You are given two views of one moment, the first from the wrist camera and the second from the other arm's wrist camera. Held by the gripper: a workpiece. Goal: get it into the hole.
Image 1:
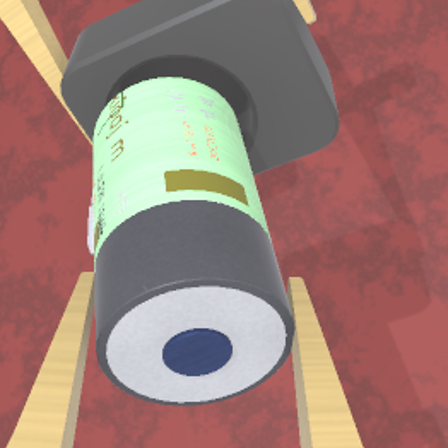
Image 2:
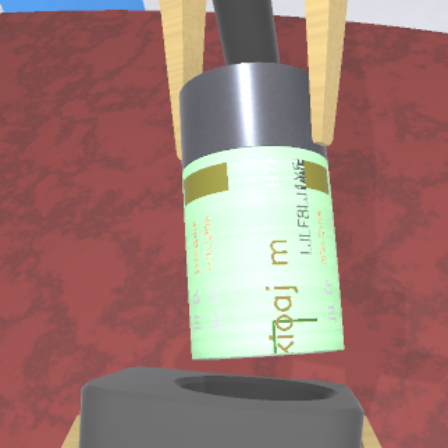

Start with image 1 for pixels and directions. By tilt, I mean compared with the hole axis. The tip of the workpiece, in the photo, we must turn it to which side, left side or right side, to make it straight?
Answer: right

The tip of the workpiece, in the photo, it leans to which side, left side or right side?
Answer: left

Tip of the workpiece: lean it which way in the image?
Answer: Right

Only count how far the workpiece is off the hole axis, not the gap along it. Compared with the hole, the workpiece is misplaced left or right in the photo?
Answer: Left
